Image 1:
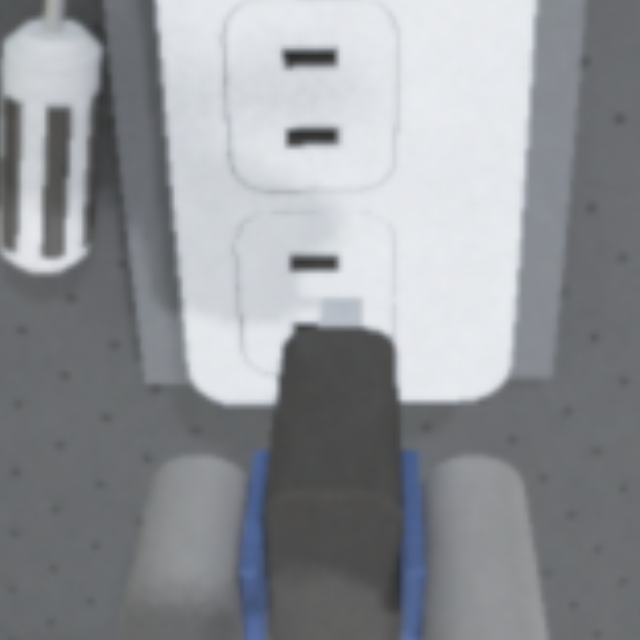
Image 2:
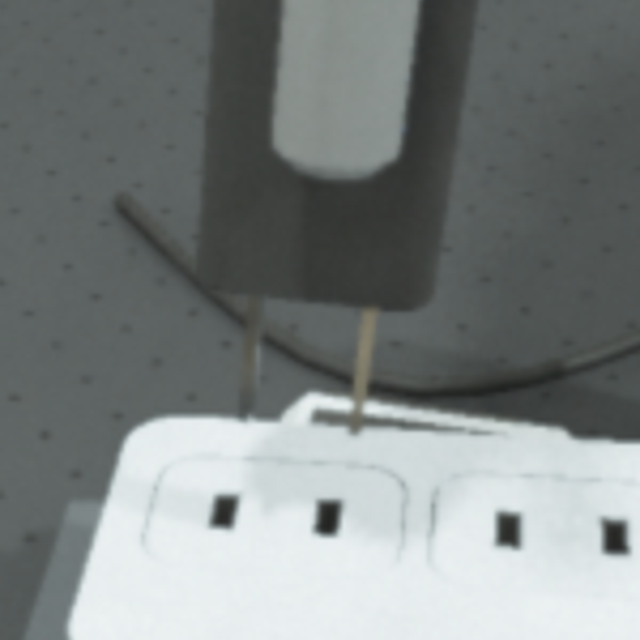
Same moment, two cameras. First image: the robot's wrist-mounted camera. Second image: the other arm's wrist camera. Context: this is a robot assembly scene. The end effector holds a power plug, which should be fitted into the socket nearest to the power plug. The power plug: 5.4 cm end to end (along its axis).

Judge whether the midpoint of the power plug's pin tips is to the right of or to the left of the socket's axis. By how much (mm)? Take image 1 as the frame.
right, 4.1 mm
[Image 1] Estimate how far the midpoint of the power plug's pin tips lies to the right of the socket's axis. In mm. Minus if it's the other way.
4.1
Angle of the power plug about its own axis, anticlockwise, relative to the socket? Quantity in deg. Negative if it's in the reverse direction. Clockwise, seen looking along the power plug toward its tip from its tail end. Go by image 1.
0.0
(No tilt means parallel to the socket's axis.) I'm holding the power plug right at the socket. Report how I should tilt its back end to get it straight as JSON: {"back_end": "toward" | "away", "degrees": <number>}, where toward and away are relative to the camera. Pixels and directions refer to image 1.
{"back_end": "away", "degrees": 3.8}
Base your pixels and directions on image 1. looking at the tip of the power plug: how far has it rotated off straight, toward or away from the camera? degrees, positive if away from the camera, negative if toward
+3.8°
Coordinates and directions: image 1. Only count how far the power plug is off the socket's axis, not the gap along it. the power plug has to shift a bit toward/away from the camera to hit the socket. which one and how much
away, 3.1 mm
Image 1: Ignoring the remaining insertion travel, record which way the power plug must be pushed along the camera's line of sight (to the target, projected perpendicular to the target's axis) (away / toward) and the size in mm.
Away, 3.1 mm
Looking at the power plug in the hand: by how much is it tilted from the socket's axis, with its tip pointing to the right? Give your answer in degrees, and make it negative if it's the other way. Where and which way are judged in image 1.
1.8
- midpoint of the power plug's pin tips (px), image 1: (342, 338)
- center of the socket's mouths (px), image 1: (316, 297)
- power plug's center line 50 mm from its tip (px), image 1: (334, 560)
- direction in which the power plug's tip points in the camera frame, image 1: [0.00, -0.51, 0.86]
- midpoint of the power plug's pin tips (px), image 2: (300, 418)
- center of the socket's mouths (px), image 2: (275, 514)
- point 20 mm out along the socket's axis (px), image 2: (279, 370)
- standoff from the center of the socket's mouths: 16.2 mm
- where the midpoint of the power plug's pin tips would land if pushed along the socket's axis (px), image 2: (297, 534)
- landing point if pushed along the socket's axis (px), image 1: (341, 280)
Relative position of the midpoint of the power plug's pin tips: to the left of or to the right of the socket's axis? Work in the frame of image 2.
right
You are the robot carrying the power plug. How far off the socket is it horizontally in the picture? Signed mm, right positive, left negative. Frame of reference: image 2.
+2.7 mm
